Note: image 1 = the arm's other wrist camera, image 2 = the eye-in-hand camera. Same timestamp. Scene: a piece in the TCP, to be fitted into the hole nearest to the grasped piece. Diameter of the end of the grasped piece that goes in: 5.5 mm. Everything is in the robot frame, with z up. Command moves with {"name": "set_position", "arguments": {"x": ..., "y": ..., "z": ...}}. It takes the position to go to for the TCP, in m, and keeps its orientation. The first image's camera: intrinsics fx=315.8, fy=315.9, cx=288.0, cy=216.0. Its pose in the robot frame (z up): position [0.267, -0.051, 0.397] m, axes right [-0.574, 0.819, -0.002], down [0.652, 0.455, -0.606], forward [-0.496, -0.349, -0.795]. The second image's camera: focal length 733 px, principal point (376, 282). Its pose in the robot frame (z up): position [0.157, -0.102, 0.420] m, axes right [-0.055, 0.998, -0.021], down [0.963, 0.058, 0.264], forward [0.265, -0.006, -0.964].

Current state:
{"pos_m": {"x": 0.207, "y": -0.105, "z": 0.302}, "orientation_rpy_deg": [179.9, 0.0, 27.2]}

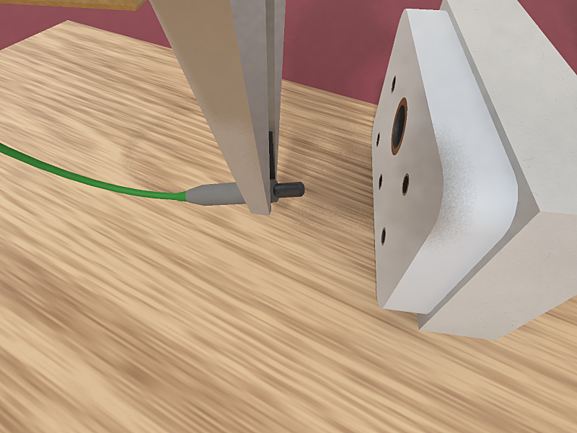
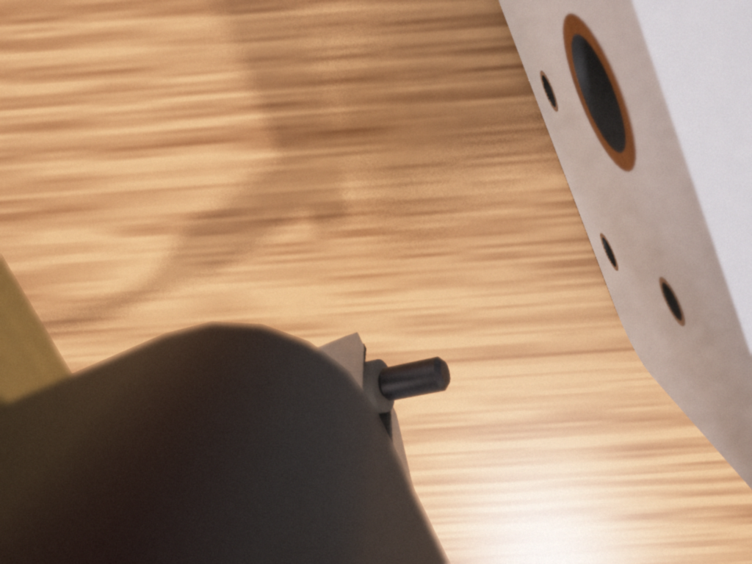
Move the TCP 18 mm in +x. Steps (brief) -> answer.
Now at {"x": 0.207, "y": -0.105, "z": 0.302}
Move by {"x": 0.018, "y": 0.000, "z": 0.000}
x: 0.207 + 0.018 = 0.225
y: -0.105 + 0.000 = -0.105
z: 0.302 + 0.000 = 0.302
Final answer: {"name": "set_position", "arguments": {"x": 0.225, "y": -0.105, "z": 0.302}}
